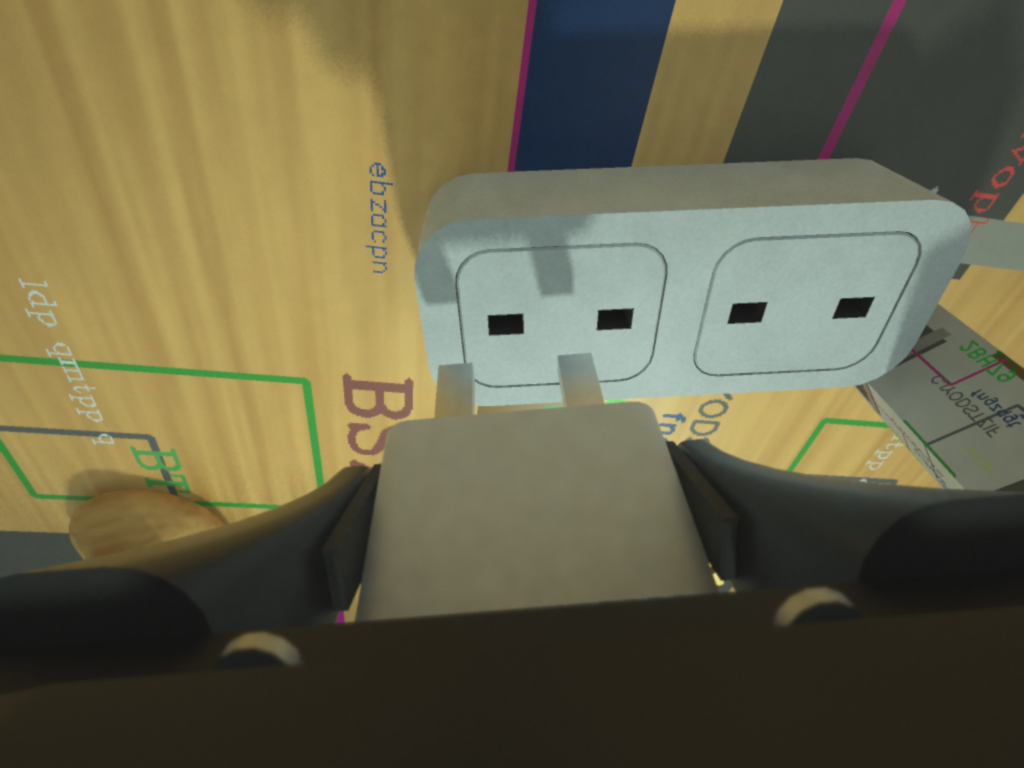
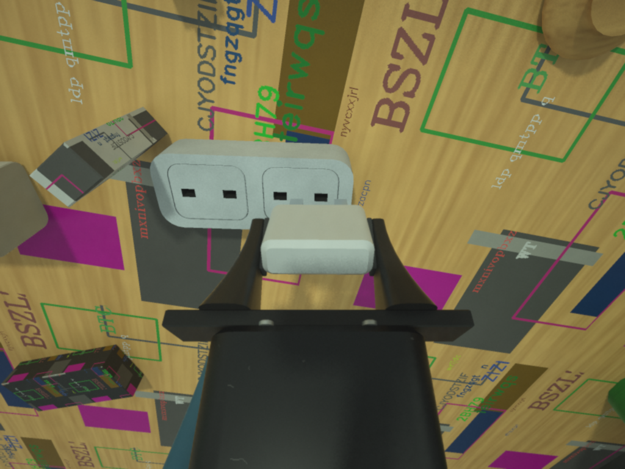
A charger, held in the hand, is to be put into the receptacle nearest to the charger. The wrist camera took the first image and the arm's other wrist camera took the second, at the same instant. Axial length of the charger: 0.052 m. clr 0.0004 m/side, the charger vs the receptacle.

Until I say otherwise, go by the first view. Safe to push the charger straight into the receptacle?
Not yet. Swing the charger's back end 3° towards the camera, pivoting on its tip. Roll it 2° clockwise, as seen from its back end. Move the charger 0.99 cm right and 0.13 cm towards the camera. Then push it straight in.
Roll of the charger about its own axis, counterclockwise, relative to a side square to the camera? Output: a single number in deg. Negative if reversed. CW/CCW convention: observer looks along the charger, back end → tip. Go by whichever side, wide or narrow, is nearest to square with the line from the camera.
0
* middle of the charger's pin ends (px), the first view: (515, 365)
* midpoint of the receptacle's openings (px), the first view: (560, 322)
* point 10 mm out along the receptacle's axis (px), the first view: (566, 350)
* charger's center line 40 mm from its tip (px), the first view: (532, 559)
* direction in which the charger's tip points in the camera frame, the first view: [-0.07, -0.67, 0.74]
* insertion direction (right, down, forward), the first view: [-0.06, -0.63, 0.77]
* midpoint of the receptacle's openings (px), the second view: (300, 196)
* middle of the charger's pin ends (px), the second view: (318, 202)
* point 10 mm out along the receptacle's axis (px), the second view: (299, 205)
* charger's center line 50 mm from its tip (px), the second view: (317, 257)
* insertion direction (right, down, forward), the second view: [0.00, -0.55, 0.84]
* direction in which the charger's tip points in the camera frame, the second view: [0.01, -0.51, 0.86]
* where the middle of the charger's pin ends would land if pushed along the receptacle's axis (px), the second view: (318, 193)
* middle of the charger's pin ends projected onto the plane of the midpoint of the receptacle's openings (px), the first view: (513, 334)
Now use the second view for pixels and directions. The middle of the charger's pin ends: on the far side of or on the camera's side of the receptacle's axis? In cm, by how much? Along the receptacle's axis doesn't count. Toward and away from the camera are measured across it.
camera's side, 0.28 cm
